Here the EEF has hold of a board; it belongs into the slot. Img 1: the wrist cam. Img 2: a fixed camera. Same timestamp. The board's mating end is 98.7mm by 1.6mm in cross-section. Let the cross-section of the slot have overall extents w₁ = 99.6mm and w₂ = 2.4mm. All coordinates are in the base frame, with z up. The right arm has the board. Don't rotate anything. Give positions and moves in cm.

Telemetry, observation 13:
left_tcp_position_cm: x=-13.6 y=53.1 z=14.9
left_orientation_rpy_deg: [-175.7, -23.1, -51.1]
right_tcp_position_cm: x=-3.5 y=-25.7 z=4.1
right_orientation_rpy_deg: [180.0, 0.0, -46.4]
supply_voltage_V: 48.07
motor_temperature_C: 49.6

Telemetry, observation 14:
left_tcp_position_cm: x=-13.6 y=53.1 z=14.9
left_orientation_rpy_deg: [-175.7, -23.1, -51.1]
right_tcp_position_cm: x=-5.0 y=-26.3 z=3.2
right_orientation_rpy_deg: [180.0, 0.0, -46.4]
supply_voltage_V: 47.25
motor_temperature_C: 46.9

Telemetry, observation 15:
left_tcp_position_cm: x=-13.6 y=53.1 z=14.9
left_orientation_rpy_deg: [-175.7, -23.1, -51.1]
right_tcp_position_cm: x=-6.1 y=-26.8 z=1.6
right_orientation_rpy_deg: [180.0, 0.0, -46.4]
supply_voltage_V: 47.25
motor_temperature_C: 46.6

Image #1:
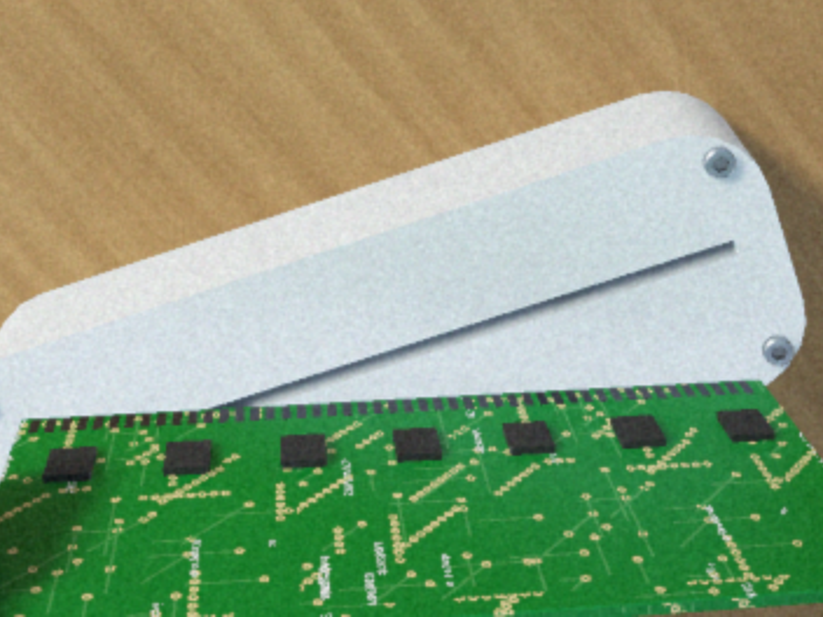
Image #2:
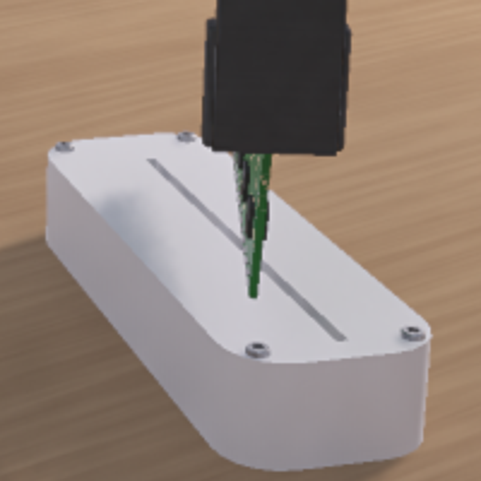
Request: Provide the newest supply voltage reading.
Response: 47.25 V

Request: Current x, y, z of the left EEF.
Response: x=-13.6 y=53.1 z=14.9

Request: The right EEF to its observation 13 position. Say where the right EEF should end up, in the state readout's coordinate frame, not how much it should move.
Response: x=-3.5 y=-25.7 z=4.1

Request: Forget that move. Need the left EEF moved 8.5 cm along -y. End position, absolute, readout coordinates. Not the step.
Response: x=-13.6 y=44.6 z=14.9

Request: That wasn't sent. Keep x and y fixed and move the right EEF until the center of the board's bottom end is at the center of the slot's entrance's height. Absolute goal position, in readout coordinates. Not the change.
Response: x=-6.1 y=-26.8 z=0.2
